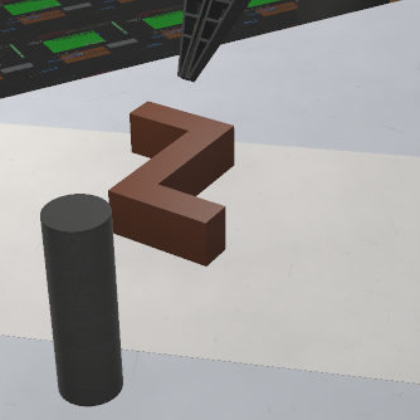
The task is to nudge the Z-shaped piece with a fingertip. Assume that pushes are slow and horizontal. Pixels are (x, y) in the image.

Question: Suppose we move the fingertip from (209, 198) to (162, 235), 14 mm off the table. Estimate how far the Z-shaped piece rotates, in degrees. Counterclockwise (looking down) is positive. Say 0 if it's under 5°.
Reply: -10
